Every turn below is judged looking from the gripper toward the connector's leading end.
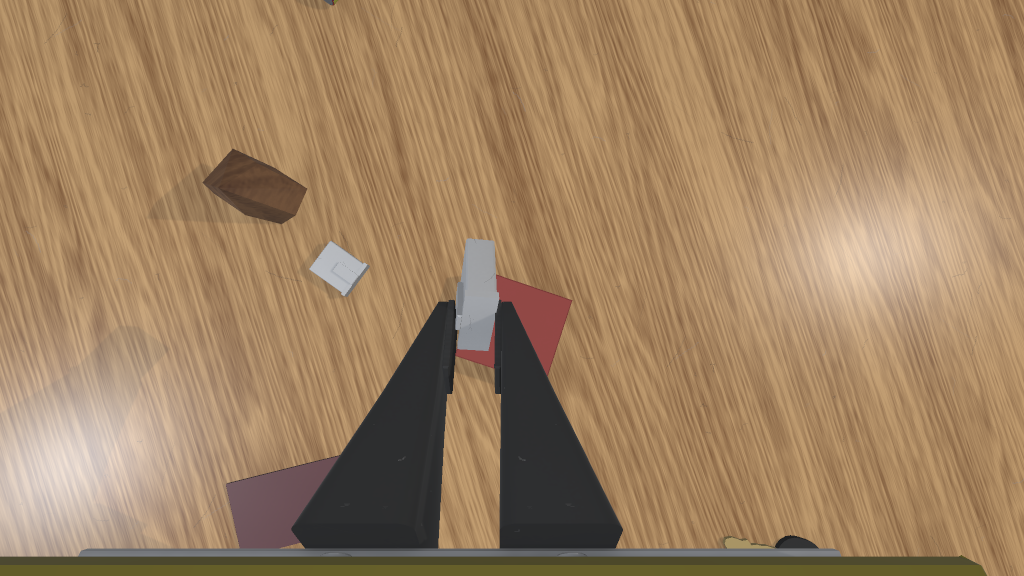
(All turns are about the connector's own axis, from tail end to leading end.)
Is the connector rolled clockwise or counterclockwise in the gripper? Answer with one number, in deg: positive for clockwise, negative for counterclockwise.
9

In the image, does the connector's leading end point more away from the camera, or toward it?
Away

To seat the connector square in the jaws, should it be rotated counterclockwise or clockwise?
Counterclockwise
